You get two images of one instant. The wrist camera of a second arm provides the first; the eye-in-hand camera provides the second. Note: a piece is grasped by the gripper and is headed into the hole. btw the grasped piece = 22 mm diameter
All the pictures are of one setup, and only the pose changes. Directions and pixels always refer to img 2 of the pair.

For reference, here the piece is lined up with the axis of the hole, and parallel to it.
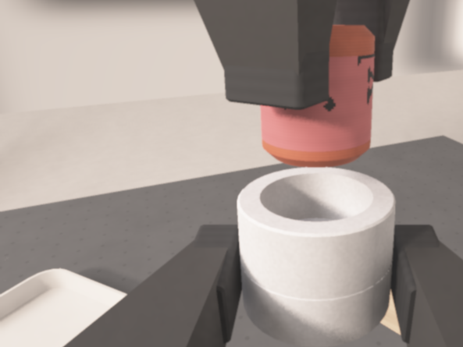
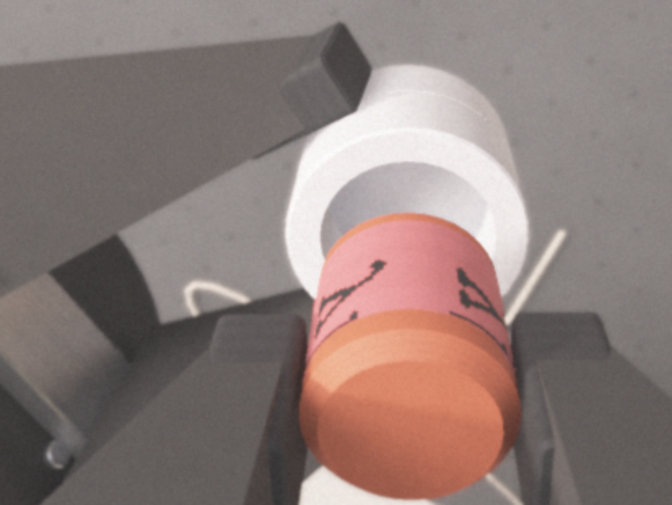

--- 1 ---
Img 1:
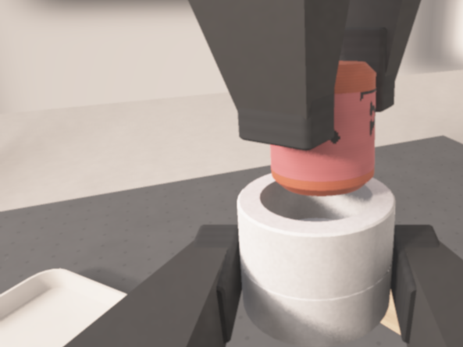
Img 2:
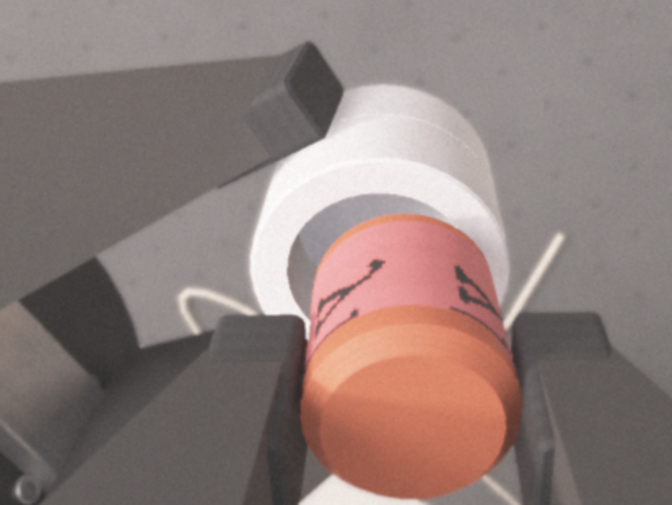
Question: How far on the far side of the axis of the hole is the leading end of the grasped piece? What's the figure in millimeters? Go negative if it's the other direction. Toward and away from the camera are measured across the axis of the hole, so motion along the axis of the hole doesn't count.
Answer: 0
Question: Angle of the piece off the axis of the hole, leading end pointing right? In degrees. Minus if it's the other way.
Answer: -2
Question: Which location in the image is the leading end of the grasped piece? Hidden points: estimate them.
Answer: (403, 283)
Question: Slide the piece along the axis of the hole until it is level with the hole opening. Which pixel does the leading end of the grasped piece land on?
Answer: (403, 273)
